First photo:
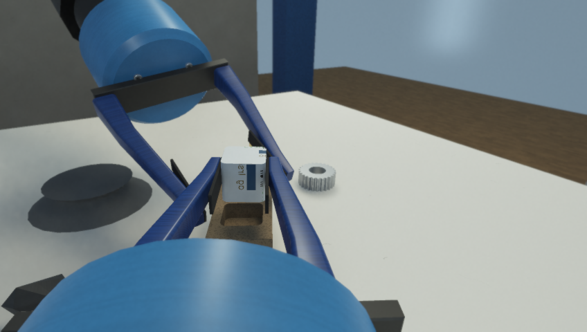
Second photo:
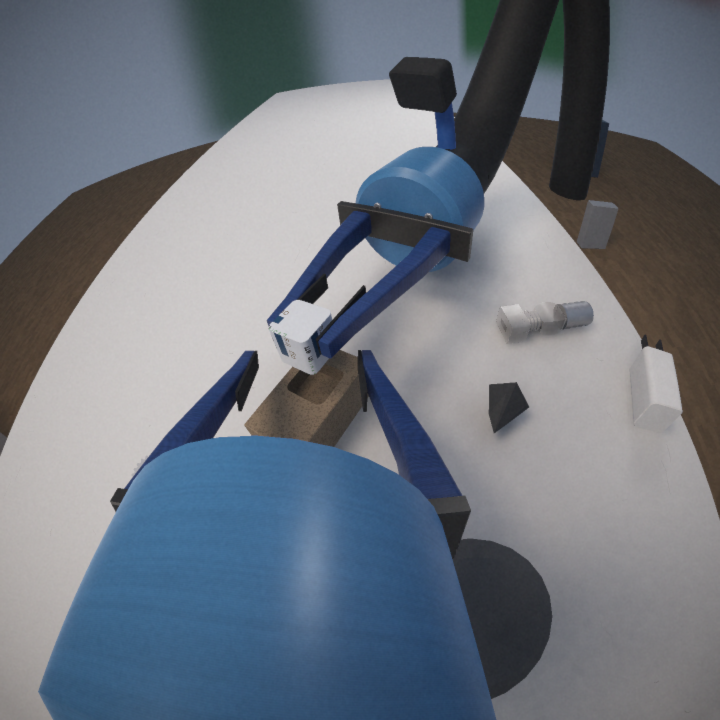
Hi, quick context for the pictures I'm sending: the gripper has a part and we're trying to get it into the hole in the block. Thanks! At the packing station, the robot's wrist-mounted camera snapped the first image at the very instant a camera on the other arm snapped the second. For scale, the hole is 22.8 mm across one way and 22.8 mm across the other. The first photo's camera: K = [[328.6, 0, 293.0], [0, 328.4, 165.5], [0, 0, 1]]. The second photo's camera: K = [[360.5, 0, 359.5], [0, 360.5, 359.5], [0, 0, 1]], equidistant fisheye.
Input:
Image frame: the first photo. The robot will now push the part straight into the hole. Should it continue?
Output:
No. Move the part 1.8 mm to the left and 4.1 mm away from the viewer. Then slide it straight in.
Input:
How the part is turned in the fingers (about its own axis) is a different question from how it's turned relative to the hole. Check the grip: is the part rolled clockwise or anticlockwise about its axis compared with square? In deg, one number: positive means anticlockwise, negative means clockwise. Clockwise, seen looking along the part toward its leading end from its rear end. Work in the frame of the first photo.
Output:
0
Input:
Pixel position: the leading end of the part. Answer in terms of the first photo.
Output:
(245, 191)
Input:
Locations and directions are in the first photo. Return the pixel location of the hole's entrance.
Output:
(242, 213)
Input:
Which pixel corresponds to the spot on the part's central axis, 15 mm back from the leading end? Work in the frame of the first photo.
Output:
(244, 166)
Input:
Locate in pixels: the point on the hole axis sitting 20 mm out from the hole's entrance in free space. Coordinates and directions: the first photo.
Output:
(241, 182)
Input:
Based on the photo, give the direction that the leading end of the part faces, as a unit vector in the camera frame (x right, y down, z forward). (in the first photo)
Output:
[-0.05, 0.90, 0.43]
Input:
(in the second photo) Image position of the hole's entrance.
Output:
(315, 380)
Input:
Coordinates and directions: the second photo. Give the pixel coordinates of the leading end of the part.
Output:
(309, 352)
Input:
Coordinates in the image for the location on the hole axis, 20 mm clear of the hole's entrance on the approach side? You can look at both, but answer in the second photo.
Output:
(306, 355)
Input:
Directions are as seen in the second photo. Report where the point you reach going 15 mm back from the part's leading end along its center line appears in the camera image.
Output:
(302, 329)
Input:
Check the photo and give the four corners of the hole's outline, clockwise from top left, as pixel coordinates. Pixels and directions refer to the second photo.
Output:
(310, 357), (346, 372), (320, 406), (284, 388)
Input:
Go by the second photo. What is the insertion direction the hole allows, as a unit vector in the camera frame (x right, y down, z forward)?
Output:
[0.09, 0.63, 0.77]
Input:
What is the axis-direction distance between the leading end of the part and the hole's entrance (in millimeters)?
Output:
16.6
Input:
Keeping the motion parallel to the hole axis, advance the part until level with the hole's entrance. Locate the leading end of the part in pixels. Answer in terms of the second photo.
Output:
(316, 373)
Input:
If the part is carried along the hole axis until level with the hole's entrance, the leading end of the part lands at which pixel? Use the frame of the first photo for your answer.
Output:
(246, 217)
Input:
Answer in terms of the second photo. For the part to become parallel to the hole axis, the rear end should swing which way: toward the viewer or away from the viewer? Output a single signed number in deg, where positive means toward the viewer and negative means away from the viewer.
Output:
1
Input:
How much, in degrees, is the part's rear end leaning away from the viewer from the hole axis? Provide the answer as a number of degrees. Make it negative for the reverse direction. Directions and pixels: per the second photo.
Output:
1
